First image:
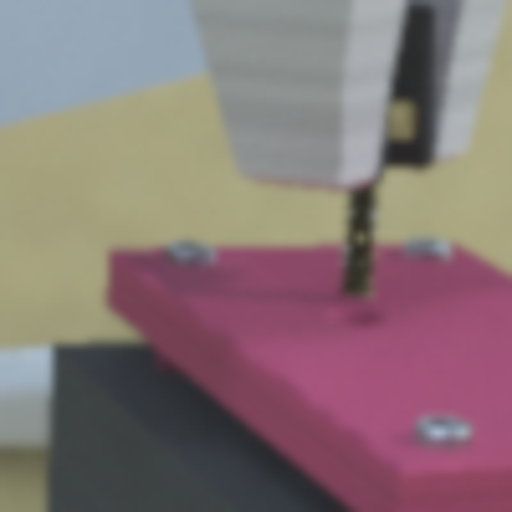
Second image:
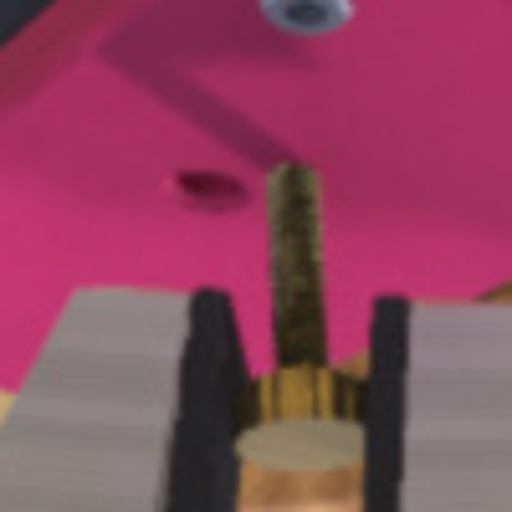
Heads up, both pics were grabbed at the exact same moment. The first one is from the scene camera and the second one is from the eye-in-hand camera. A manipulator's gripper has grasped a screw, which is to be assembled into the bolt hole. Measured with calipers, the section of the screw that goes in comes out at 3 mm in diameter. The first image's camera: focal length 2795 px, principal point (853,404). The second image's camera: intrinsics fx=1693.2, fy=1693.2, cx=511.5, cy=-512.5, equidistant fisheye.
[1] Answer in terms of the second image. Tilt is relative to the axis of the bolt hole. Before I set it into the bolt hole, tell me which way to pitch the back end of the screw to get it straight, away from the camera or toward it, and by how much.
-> Away from the camera by 4°
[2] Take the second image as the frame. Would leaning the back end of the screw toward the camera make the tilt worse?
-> Yes
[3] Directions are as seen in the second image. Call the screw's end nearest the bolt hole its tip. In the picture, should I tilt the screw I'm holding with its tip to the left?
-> No
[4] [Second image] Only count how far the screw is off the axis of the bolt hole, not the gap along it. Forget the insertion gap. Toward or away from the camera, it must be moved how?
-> Away from the camera
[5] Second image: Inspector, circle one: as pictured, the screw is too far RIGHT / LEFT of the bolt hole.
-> Right
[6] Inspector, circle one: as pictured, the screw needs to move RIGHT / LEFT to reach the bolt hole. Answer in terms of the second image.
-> Left
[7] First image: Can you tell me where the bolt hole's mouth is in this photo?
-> (356,316)
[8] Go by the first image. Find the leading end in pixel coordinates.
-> (356,295)
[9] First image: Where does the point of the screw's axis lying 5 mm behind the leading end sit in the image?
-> (360,237)
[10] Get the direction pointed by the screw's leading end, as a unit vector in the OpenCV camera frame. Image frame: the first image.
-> [-0.09, 0.99, 0.13]
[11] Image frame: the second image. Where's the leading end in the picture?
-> (292,176)
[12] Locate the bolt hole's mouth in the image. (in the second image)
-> (206,192)
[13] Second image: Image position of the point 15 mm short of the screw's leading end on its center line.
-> (304,419)
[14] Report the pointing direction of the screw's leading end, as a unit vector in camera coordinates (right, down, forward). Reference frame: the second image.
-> [-0.12, -0.56, 0.82]
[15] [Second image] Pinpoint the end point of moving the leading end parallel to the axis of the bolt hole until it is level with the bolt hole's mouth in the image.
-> (292,171)
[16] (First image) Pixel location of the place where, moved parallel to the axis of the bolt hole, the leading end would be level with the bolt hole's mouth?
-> (355,299)
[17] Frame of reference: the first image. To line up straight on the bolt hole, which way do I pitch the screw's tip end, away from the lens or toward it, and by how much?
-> Away from the lens, 7°
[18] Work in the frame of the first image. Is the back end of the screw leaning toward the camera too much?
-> No
